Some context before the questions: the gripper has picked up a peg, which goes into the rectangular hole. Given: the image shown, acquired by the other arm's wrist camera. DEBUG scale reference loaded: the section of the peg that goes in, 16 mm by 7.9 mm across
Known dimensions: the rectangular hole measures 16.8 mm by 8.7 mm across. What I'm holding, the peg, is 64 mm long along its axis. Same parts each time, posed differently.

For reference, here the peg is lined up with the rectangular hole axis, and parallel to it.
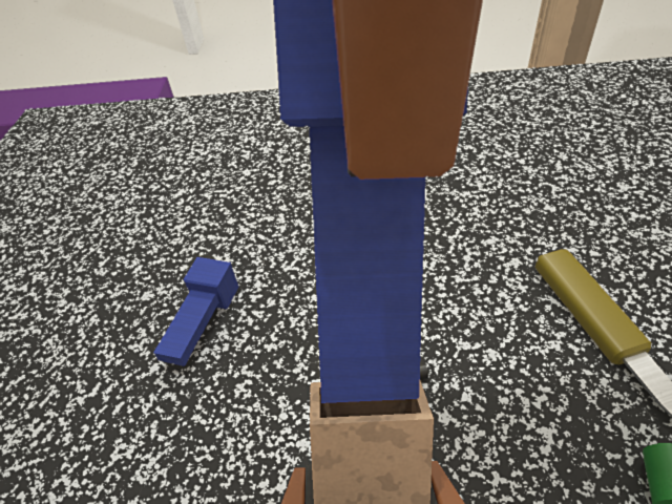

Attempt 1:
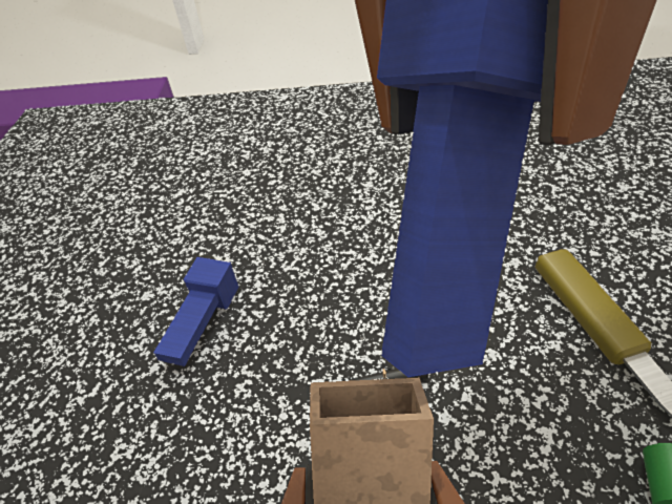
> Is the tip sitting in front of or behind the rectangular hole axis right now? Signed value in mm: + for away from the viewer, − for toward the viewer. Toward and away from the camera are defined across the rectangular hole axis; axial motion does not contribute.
3.8
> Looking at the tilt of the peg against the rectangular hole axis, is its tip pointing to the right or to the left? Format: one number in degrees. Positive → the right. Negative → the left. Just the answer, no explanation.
-7
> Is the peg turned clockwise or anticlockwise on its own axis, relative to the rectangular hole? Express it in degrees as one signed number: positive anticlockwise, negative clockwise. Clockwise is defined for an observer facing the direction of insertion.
26
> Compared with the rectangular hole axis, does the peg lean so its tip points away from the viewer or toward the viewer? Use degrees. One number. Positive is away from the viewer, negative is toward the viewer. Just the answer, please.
-6
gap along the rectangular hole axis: 6.1 mm

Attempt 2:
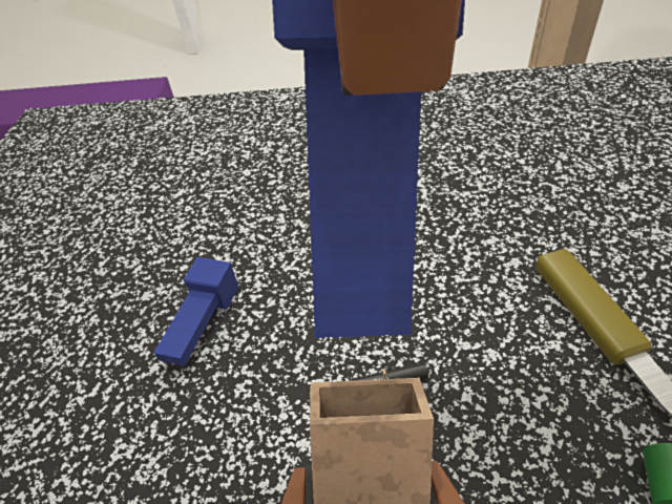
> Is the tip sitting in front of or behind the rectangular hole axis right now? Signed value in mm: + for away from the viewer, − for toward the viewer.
4.4
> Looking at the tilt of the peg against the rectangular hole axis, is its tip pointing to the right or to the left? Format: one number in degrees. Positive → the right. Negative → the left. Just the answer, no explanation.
-1
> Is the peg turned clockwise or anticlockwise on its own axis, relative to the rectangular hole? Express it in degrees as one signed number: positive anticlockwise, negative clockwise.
0
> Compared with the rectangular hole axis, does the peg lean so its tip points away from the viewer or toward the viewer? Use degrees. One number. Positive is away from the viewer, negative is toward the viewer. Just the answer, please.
3
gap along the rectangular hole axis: 12.2 mm

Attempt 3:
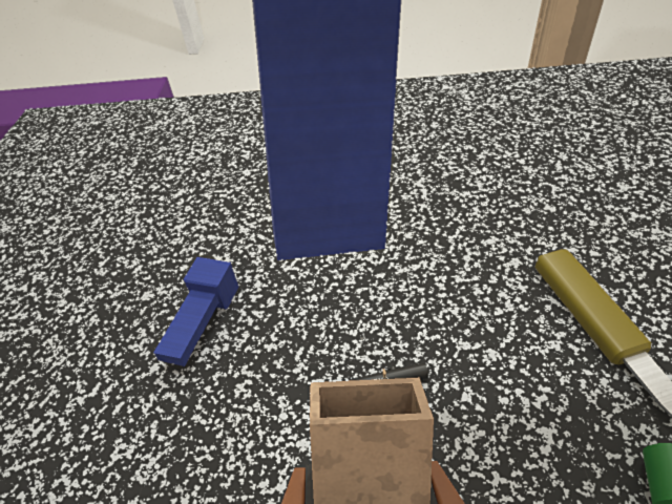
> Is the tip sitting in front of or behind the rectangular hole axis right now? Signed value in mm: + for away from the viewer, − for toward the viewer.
-0.7
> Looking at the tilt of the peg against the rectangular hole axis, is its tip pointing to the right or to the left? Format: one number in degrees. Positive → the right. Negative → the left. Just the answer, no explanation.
-2
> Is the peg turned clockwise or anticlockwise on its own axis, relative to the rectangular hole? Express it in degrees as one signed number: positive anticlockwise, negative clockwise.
8
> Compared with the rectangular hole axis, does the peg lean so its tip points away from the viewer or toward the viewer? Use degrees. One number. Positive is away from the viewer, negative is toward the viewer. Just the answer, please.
16
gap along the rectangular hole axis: 29.3 mm

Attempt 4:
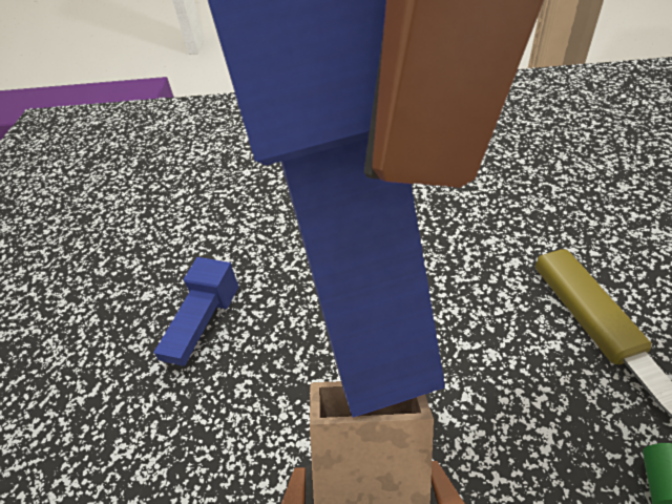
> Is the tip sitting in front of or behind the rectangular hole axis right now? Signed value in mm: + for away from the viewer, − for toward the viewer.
0.0
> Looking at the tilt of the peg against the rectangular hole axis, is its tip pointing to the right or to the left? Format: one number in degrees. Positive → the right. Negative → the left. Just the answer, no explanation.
11
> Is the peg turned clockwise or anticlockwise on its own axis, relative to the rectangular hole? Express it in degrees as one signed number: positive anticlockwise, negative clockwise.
9
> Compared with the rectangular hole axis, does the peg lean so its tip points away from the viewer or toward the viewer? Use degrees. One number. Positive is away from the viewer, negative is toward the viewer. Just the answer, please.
6
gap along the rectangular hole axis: 2.5 mm
